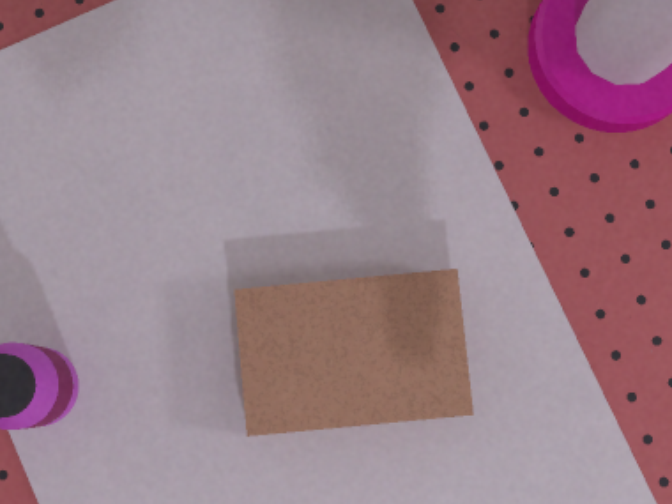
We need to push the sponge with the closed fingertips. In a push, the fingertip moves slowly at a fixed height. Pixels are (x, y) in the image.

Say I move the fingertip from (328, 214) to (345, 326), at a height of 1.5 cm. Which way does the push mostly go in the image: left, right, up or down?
down

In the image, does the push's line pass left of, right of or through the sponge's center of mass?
Through it

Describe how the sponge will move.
It slides along with almost no turn.
